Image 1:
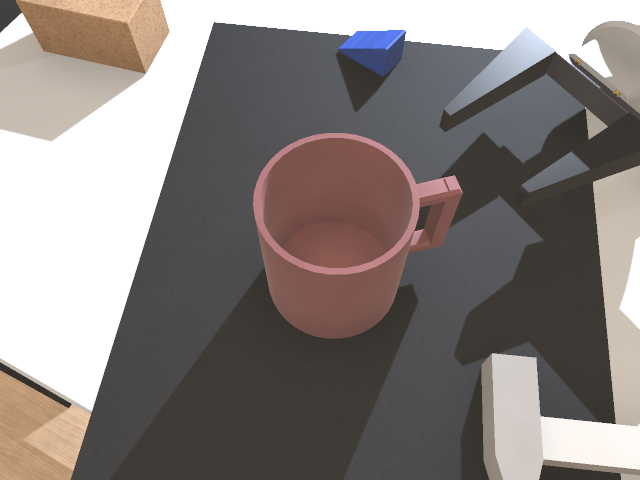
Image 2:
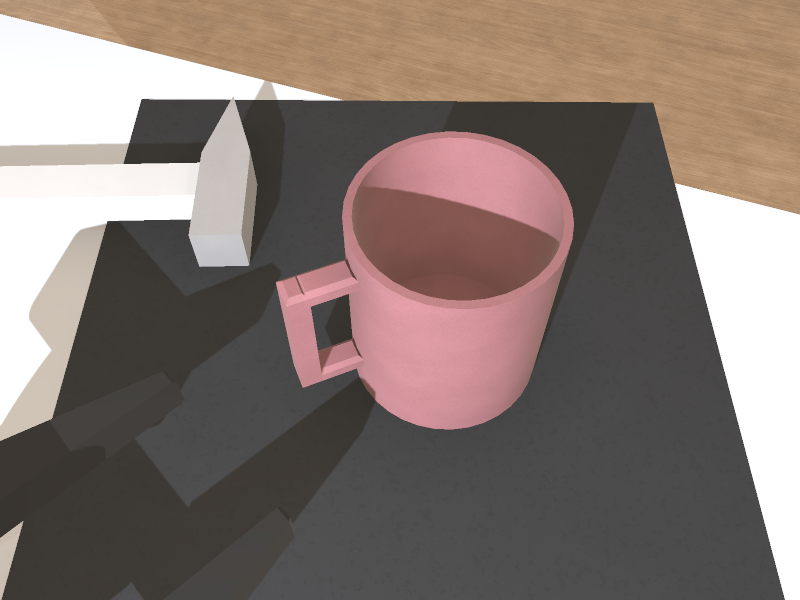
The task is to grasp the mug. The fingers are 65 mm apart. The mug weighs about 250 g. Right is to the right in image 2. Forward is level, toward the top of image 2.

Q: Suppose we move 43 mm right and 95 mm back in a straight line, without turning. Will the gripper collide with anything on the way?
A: No
